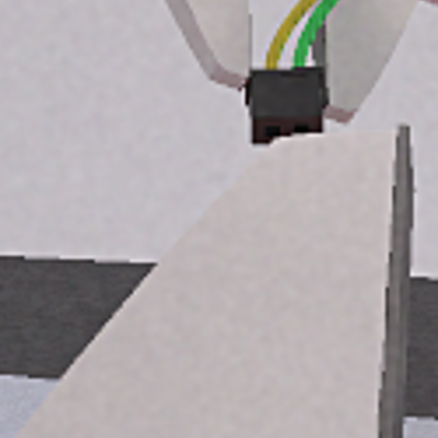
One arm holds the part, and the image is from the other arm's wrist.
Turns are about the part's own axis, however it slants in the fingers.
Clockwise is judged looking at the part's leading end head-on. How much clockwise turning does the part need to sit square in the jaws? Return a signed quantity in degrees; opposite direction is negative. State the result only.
26.0
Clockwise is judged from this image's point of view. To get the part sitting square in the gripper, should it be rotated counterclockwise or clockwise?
clockwise
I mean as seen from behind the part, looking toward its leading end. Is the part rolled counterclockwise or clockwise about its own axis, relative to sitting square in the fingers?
clockwise
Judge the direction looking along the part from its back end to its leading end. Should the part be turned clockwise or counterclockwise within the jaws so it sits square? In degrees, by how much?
counterclockwise, 26.0 degrees
